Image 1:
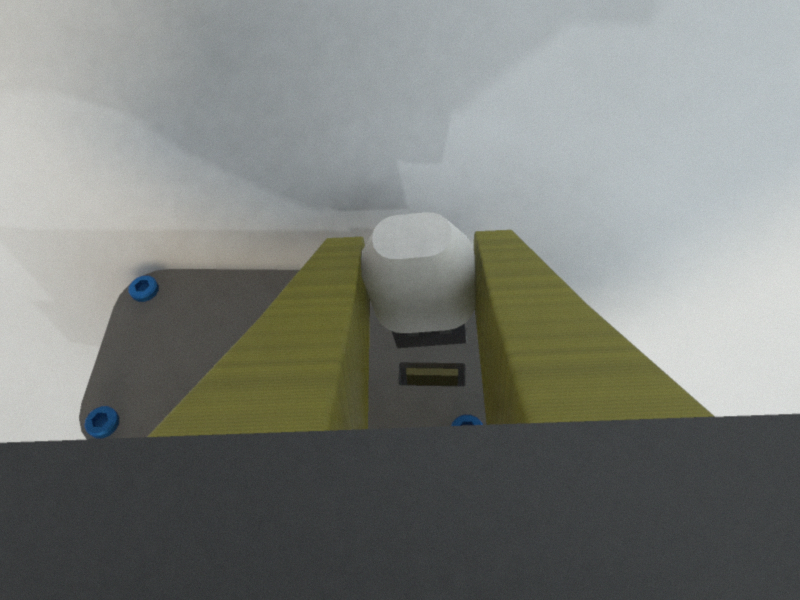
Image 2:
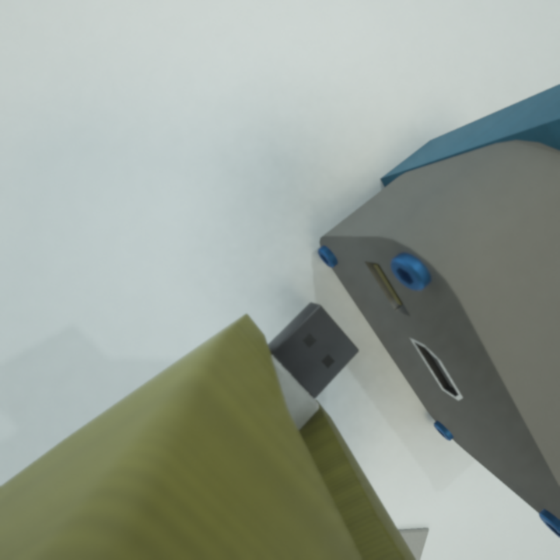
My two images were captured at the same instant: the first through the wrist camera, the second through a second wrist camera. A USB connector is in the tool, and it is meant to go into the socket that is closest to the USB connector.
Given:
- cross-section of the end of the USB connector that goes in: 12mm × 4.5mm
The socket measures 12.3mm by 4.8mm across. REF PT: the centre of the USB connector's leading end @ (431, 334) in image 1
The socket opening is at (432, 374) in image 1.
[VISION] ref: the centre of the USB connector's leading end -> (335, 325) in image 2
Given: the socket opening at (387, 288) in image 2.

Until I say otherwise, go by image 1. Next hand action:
Swing the USB connector's rear end 4° to the right and 6° further from the camera, pivoting on its leading end. Twist it 4° clockwise, as seen from its rear end. Move the USB connector 1.7 mm nearer to the camera. Then push it straight in.
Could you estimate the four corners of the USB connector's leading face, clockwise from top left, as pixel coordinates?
(396, 325), (465, 319), (467, 343), (396, 349)
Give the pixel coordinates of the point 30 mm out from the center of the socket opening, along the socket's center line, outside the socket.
(430, 281)
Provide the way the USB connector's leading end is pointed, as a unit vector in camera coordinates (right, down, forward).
[0.12, 0.45, 0.88]
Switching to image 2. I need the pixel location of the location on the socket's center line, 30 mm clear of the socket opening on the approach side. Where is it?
(258, 394)
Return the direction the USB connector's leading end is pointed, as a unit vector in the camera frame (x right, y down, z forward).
[0.71, -0.68, 0.18]
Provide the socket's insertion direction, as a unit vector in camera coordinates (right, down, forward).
[0.78, -0.61, 0.09]
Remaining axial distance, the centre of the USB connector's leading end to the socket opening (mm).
11.6 mm
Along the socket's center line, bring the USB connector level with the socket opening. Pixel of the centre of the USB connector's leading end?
(381, 287)
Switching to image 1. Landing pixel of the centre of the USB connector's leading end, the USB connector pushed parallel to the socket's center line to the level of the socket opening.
(432, 365)
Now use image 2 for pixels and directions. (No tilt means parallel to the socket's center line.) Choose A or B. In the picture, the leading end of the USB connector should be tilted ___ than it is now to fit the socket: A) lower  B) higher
A
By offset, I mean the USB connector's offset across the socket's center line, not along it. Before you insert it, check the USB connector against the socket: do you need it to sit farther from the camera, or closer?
Closer
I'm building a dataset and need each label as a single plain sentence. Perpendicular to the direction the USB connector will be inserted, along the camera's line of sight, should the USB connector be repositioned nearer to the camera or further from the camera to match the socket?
It should be repositioned nearer to the camera.
